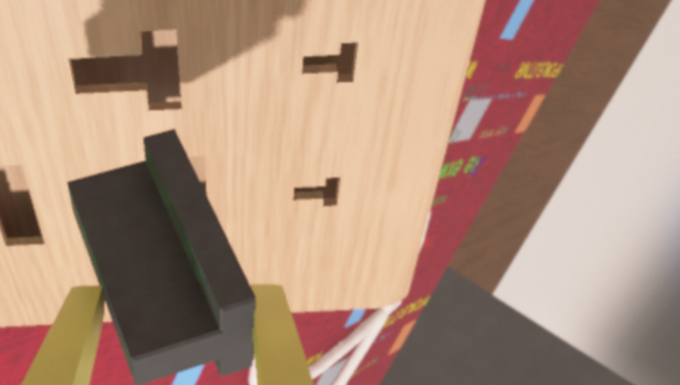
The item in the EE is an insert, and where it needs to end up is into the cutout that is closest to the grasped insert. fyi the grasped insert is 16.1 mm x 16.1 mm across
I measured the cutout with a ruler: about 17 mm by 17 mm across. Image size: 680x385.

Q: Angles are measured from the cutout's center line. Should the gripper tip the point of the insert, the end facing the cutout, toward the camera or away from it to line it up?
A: Toward the camera
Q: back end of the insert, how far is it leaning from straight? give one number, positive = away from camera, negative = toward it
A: -4°
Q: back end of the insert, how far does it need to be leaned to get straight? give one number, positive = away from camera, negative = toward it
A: +4°
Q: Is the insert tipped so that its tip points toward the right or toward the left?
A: Its tip points toward the left.
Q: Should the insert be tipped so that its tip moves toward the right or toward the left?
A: Its tip should move toward the right.
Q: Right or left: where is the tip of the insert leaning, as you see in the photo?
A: left
